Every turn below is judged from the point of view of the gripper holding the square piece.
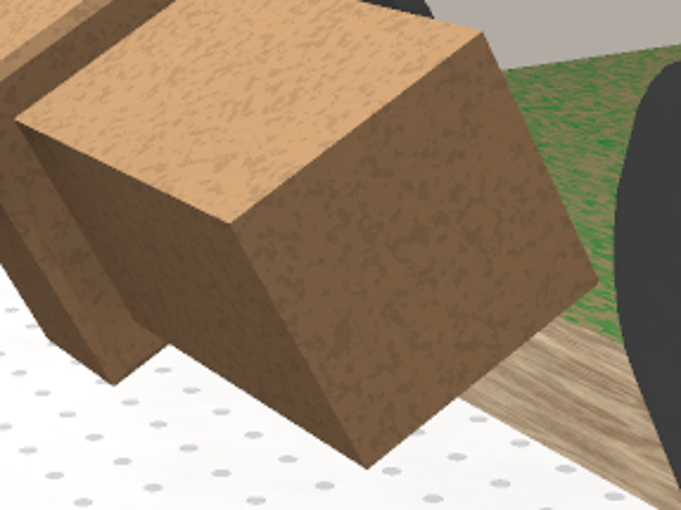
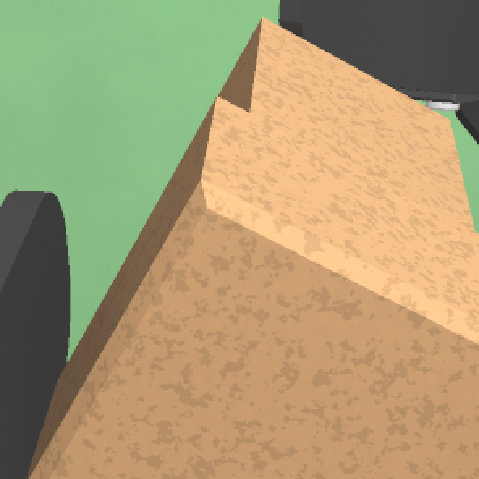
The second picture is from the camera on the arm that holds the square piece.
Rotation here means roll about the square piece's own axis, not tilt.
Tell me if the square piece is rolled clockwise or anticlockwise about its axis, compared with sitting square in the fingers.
clockwise
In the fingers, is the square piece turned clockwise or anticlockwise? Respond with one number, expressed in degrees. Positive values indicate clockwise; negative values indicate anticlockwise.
27.7
